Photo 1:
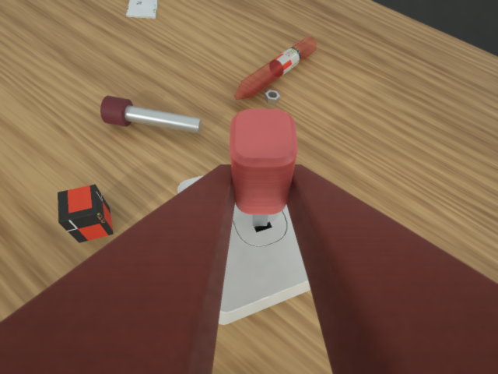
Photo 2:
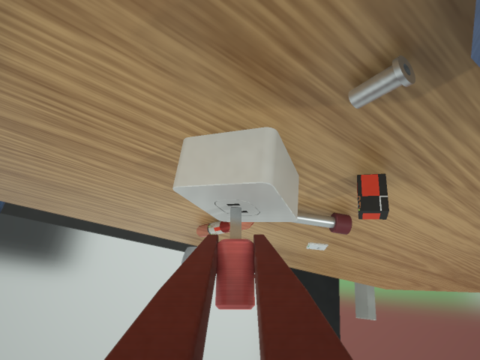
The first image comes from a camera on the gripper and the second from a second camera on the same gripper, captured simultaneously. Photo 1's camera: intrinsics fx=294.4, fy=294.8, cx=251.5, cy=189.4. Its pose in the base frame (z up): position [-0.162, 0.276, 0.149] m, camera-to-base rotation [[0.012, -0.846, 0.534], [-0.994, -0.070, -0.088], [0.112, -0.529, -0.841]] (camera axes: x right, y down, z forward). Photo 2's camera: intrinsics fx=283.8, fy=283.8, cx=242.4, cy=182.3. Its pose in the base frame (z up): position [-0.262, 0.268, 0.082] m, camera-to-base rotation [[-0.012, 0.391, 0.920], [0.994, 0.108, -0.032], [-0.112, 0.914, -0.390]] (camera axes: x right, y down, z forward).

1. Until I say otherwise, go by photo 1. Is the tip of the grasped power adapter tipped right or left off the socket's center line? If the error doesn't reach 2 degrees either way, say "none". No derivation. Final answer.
Right
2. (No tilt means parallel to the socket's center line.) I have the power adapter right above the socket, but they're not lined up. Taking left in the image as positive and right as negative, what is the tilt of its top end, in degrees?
6°
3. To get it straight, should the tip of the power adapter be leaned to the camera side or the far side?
Lean it 3° to the camera side.
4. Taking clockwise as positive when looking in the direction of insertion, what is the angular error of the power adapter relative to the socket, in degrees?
22°
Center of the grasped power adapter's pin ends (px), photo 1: (259, 211)
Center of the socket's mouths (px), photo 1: (257, 214)
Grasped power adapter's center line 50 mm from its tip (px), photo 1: (263, 139)
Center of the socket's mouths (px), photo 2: (237, 208)
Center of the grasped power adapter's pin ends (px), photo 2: (236, 211)
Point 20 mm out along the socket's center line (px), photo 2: (233, 241)
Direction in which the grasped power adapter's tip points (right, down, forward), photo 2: [0.00, -0.91, 0.42]
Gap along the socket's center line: 1.7 mm
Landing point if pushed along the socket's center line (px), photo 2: (236, 208)
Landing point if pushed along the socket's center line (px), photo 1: (259, 213)
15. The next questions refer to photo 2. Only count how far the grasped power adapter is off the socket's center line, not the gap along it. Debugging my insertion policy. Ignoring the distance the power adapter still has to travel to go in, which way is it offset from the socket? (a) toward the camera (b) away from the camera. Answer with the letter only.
b
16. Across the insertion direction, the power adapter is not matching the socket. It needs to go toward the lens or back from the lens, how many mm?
Toward the lens, 0.8 mm.
